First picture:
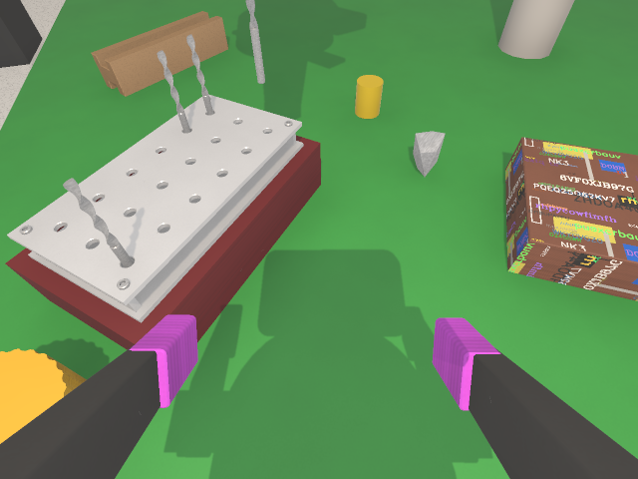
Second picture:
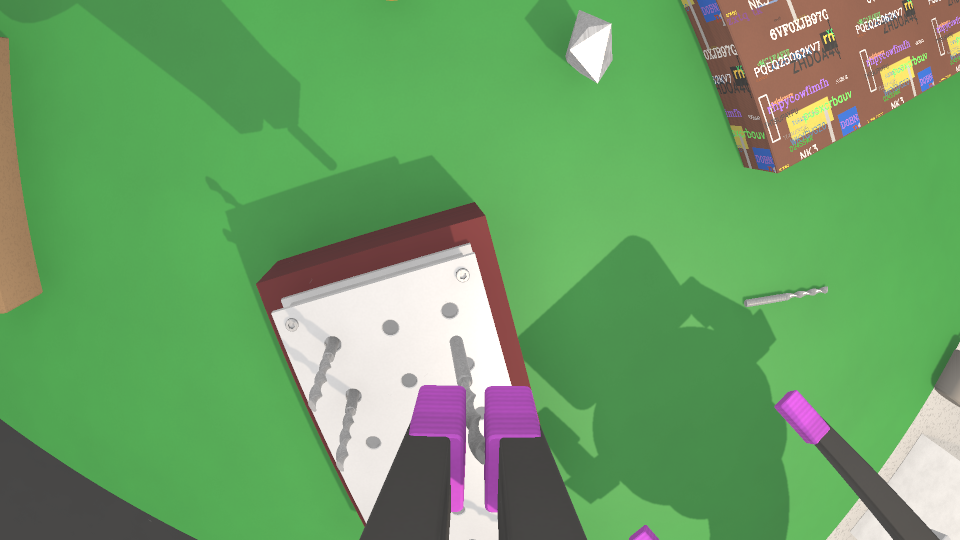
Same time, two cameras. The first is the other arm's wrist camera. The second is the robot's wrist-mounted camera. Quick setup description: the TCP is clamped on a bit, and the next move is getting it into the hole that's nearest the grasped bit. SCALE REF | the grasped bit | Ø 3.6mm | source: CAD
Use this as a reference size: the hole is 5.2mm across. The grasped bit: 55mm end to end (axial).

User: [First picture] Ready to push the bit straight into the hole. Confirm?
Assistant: Yes. It's lined up and straight, so push it straight in.
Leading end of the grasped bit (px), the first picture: (261, 82)
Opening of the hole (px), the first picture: (267, 130)
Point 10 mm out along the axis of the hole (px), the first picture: (265, 114)
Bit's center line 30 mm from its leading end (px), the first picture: (251, 13)
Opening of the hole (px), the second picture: (449, 310)
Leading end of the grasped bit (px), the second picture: (456, 341)
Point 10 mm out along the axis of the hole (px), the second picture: (451, 321)
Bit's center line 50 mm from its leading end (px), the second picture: (477, 442)
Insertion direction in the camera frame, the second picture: [-0.12, -0.26, 0.96]
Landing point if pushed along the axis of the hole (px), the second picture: (449, 309)
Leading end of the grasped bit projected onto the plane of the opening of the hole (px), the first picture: (268, 130)

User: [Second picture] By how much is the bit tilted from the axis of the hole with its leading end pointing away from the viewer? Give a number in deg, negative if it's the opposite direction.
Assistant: -0.3
